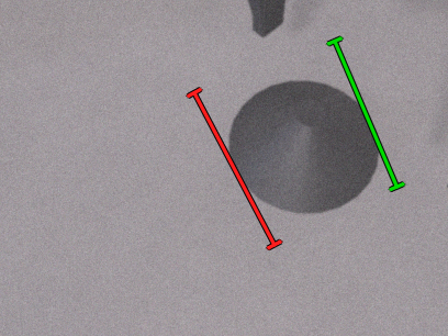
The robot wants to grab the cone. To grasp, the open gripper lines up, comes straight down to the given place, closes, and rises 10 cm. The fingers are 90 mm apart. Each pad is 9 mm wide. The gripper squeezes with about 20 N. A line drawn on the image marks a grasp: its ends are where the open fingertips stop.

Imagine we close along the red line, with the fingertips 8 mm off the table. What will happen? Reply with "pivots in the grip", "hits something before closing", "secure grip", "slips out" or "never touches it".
never touches it
